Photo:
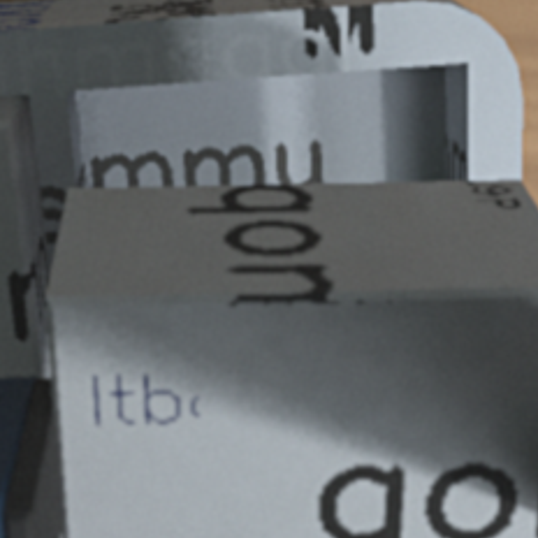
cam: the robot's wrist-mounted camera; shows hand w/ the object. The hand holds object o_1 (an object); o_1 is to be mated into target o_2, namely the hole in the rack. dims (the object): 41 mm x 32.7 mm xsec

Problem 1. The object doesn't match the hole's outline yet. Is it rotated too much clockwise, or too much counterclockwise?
It's rotated too much clockwise.

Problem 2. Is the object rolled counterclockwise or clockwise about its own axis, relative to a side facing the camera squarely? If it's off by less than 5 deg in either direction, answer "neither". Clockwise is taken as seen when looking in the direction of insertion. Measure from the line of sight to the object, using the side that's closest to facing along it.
Clockwise

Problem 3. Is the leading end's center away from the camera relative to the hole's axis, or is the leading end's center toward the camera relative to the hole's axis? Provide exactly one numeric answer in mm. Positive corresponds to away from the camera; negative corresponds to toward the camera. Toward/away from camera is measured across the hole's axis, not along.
4.8

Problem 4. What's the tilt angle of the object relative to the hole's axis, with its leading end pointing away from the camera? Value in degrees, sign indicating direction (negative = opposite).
-6

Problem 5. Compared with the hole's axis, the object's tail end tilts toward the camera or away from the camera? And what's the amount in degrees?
Away, 6 deg

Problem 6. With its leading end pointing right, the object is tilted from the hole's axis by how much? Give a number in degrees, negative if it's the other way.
1
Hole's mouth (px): (276, 231)
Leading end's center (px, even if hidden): (292, 341)
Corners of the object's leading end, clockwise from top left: (75, 191), (512, 183), (486, 475), (92, 484)
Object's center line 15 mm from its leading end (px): (305, 422)
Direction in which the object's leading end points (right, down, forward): [-0.02, -0.43, 0.90]
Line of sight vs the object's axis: 28 deg
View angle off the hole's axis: 17 deg

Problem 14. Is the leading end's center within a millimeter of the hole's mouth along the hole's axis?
No
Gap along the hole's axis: 20.6 mm
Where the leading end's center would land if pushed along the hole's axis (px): (277, 274)
